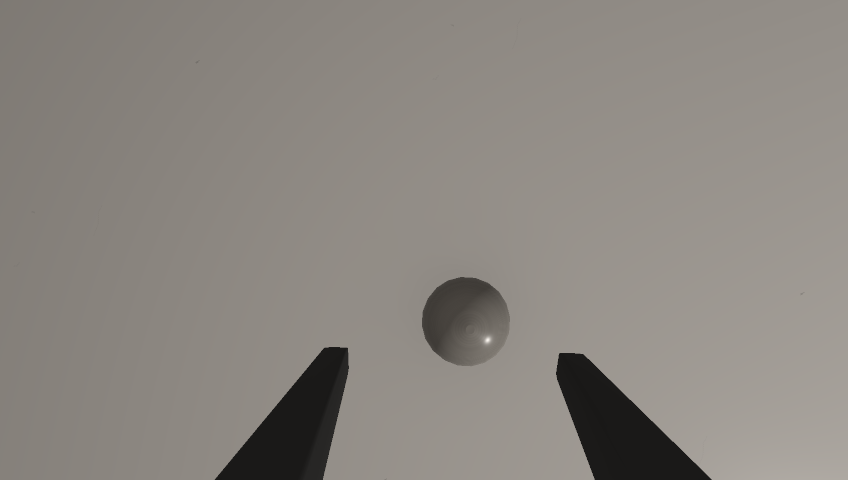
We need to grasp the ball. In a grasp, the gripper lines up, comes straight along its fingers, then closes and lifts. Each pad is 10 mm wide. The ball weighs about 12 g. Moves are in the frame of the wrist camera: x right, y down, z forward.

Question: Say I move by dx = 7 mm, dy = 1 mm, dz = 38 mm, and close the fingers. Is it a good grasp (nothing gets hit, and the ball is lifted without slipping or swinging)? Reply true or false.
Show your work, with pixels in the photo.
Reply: Open fingertips: [383, 335] and [546, 339]
Their height above the table: 16 mm
Way in: clear.
The fingers overlap it by 15 mm from their tips.
Width at the pads: 32 mm
Once gripped, the pads press on it about 20° from head-on.
Weight: about 12 g
Center of mass: [465, 320]
The pads can hold that.
Answer: true
